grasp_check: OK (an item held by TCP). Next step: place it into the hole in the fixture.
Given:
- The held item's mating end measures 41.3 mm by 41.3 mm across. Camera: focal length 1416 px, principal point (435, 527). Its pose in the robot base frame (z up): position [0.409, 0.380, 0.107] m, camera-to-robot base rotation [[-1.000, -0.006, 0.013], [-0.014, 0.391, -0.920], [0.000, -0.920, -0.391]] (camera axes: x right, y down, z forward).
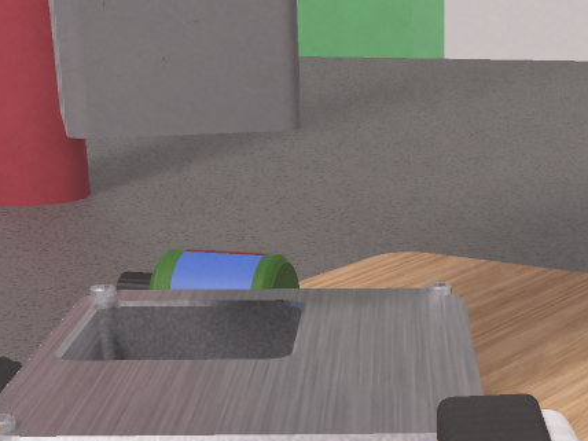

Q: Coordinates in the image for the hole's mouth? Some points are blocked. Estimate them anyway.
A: (188, 327)
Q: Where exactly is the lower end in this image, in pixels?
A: (176, 118)
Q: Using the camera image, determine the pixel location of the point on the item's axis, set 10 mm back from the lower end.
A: (172, 62)
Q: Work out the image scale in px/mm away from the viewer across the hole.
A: 1.3
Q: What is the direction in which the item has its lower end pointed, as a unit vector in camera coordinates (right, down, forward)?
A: [0.00, 0.91, 0.41]
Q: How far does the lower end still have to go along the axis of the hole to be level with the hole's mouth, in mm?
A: 39.5 mm
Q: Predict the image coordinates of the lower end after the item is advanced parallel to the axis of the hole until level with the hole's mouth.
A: (190, 324)
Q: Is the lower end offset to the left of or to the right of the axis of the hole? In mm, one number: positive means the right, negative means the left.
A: 0.5
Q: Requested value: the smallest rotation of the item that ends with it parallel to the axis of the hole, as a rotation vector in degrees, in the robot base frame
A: [1, 0, 0]
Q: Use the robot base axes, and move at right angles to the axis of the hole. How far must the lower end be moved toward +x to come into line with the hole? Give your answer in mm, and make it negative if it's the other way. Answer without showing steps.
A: 0.0
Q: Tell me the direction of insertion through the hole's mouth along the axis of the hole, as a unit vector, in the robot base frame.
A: [0.00, 0.00, -1.00]
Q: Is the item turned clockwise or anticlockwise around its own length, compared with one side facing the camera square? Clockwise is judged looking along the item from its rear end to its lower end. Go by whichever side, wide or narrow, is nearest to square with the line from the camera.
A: anticlockwise
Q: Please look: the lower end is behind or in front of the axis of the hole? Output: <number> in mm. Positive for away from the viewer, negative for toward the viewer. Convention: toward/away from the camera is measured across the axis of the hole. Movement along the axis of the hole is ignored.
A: 2.8
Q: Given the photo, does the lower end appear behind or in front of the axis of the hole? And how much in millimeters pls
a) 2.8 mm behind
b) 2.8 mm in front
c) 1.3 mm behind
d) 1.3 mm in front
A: a
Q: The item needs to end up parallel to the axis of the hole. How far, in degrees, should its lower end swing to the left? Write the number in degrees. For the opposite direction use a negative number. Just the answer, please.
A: 0.1
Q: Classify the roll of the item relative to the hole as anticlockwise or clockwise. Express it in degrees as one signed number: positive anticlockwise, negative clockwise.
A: 14.2
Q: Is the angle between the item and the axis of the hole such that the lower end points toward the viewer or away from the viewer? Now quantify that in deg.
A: away, 0.9°
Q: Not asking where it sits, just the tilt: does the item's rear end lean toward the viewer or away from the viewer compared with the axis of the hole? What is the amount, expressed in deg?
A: toward, 0.9°
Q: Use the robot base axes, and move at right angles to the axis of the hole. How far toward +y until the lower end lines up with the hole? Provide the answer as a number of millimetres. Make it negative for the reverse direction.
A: 2.8
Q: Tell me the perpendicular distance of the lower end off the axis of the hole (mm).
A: 2.8 mm
